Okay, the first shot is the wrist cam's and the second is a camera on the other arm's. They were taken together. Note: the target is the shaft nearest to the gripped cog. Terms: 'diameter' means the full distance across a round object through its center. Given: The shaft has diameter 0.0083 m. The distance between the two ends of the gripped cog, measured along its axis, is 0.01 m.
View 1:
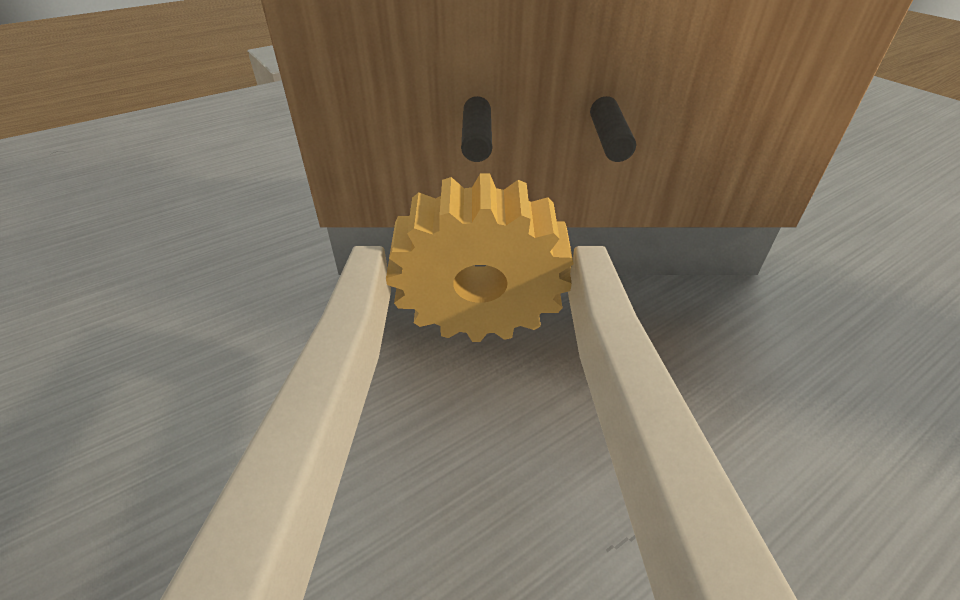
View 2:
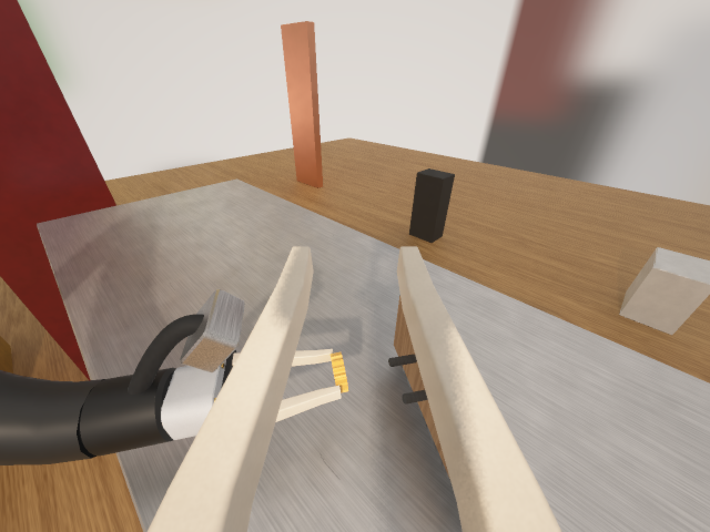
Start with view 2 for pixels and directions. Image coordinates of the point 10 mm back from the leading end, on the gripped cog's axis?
(333, 373)

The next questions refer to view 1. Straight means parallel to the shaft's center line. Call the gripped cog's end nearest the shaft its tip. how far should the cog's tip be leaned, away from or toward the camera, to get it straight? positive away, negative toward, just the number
+4°

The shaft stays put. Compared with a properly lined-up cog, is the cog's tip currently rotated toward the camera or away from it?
The tip is rotated 4° toward the camera.

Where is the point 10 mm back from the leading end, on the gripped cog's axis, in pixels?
(480, 283)

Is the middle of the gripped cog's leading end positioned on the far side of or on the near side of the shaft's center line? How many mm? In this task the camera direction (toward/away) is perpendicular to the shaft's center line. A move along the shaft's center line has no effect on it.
0 mm

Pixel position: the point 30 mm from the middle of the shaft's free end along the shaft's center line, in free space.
(476, 213)

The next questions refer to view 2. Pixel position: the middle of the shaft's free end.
(389, 362)

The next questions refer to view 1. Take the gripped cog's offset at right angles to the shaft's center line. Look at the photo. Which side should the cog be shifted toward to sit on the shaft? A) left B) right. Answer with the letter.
A

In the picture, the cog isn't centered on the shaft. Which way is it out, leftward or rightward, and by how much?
Rightward, 1 mm

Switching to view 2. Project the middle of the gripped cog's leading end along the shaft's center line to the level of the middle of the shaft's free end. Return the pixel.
(389, 363)

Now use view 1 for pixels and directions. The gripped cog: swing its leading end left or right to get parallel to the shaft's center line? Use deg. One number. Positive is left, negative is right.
0

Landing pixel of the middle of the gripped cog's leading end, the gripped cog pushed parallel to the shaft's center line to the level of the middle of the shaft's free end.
(480, 148)

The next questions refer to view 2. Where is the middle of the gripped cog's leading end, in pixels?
(344, 371)

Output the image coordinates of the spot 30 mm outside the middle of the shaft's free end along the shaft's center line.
(358, 368)

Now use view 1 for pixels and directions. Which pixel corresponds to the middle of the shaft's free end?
(476, 149)

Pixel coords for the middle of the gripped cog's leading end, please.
(480, 248)
